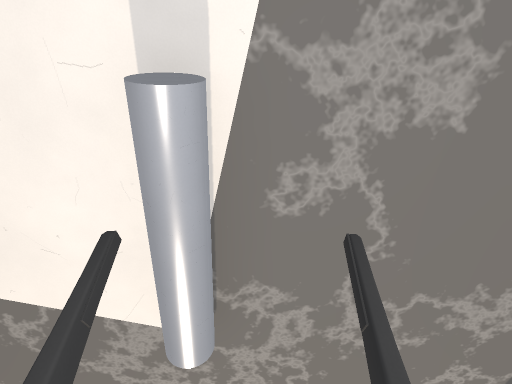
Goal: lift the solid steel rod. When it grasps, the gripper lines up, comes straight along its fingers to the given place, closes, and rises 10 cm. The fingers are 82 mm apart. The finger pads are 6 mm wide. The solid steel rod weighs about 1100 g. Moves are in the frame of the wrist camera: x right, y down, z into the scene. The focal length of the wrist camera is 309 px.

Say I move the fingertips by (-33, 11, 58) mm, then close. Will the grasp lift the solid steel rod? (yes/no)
yes
